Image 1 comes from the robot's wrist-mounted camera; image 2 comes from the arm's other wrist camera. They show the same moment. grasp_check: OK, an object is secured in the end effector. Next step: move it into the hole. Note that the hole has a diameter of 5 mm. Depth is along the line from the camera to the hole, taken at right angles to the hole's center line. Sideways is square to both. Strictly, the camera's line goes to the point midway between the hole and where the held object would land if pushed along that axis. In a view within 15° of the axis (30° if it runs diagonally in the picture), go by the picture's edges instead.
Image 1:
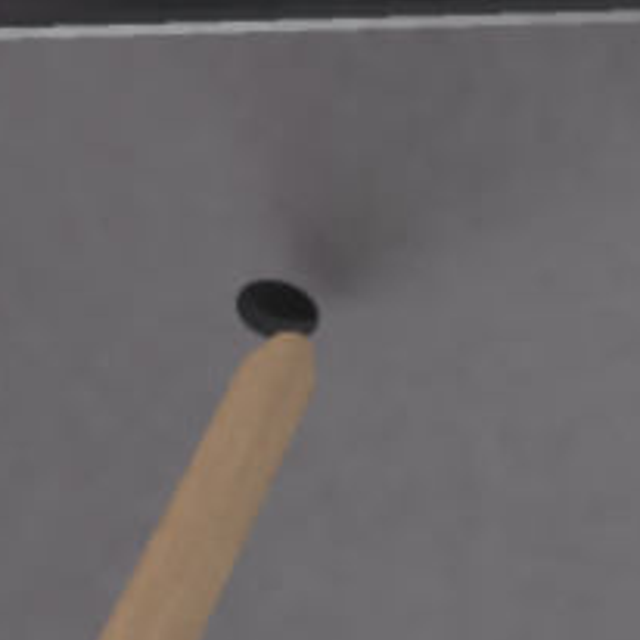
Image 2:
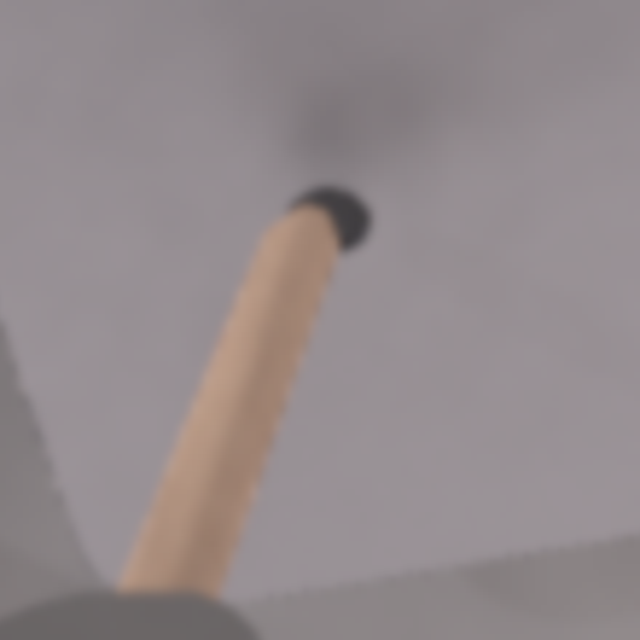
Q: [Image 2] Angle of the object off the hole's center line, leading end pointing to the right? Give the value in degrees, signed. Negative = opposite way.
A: 0
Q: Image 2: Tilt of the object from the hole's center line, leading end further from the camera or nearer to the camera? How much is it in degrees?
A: 0 deg
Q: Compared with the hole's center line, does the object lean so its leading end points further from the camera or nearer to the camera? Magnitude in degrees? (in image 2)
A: 0 deg
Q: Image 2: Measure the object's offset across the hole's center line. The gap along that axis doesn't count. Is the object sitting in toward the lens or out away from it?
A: in
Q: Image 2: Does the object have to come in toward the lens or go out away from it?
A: out
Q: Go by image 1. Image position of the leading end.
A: (292, 347)
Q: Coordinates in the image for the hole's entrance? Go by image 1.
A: (277, 310)
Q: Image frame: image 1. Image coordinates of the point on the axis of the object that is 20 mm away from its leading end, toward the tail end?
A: (163, 610)
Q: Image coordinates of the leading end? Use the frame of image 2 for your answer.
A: (308, 224)
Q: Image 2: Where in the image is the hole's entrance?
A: (329, 221)
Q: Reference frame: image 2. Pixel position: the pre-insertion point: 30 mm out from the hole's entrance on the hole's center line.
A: (206, 564)
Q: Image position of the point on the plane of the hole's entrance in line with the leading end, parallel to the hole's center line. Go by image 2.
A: (320, 192)
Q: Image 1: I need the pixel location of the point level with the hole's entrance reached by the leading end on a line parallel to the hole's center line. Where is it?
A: (311, 309)
